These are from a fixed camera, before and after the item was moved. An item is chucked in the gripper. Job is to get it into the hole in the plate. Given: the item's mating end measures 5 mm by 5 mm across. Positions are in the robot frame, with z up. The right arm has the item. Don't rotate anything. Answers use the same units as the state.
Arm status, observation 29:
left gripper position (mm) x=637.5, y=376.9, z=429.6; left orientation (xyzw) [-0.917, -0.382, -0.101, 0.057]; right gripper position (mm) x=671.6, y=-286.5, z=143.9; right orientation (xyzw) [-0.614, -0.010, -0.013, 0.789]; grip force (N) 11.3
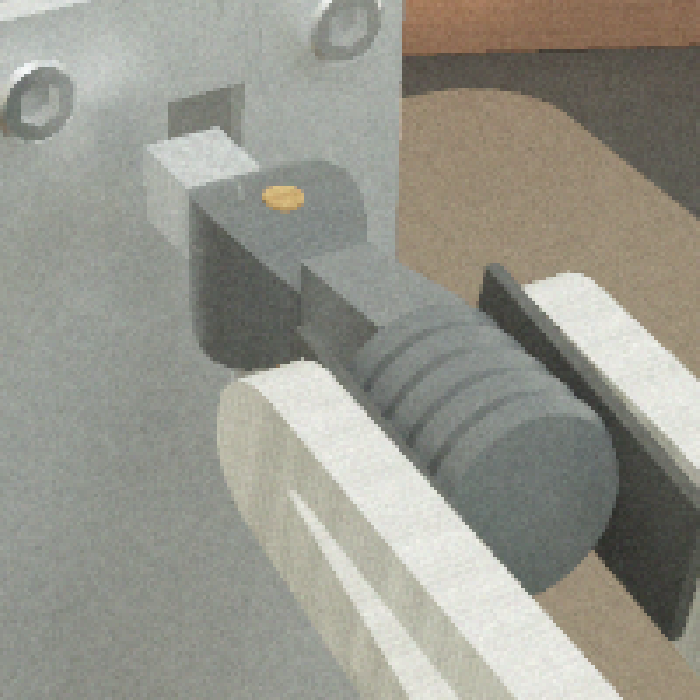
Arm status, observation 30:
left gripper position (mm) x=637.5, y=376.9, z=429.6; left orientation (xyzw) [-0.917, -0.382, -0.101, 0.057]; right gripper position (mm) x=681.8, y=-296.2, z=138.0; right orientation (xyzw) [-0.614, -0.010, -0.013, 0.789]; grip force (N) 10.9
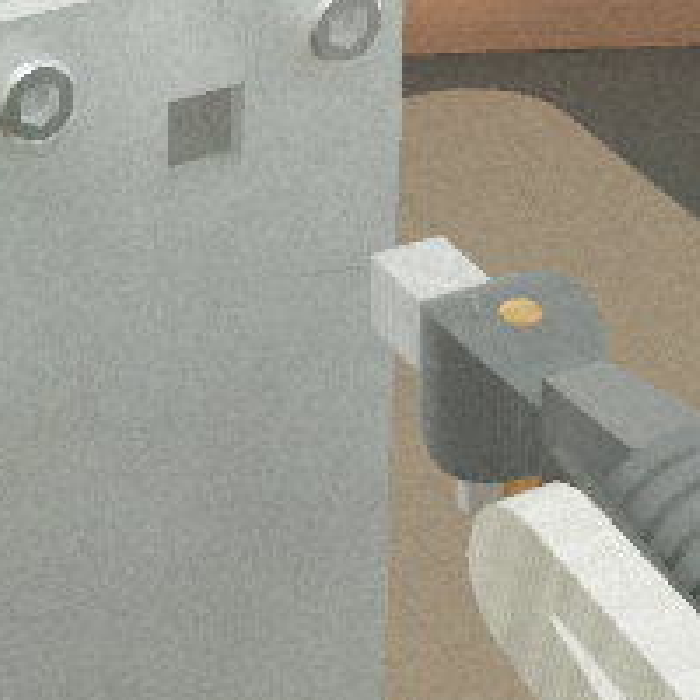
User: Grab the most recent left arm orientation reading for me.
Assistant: [-0.917, -0.382, -0.101, 0.057]
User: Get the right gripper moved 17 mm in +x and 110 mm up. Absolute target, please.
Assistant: x=698.8, y=-296.2, z=248.0
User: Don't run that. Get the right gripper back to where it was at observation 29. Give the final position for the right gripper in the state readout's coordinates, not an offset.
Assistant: x=671.6, y=-286.5, z=143.9
